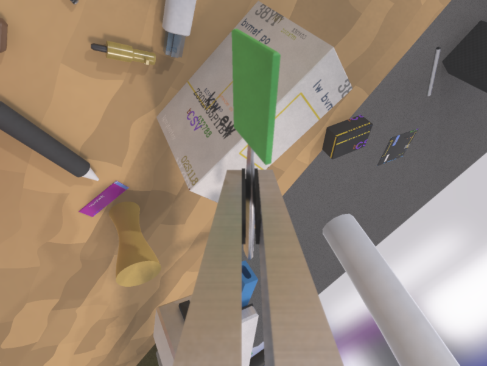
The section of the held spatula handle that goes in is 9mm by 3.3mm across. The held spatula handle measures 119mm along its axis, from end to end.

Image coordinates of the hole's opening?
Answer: [245, 271]
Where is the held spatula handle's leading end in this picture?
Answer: [248, 256]
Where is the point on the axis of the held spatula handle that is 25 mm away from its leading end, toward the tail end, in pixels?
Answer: [248, 229]
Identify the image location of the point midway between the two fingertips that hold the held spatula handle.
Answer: [249, 180]
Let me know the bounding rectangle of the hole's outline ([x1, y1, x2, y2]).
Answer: [239, 265, 251, 278]
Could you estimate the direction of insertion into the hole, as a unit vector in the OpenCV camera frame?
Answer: [-0.23, 0.81, 0.55]
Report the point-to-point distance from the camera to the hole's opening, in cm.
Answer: 18.3 cm
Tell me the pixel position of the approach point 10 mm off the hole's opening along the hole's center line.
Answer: [249, 261]
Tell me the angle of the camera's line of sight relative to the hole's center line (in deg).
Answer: 40
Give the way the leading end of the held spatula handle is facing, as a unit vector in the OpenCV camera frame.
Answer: [0.00, 0.75, 0.66]
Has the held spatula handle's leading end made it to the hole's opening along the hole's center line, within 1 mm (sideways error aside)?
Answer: no
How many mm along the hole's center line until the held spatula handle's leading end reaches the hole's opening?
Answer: 13 mm
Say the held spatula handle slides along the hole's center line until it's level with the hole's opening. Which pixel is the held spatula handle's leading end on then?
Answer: [243, 270]
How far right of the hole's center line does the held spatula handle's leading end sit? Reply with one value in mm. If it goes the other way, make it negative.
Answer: -2
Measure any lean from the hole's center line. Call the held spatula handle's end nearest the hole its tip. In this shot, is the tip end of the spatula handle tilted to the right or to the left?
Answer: It's tilted to the right.
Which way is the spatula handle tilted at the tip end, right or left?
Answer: Right
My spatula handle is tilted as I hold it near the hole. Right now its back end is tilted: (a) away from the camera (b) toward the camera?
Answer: b
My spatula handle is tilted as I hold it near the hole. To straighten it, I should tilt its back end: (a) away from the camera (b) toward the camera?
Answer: a
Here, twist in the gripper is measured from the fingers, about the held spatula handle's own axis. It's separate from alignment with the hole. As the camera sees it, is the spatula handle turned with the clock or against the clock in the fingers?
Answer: against
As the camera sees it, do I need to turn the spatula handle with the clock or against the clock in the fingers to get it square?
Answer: with
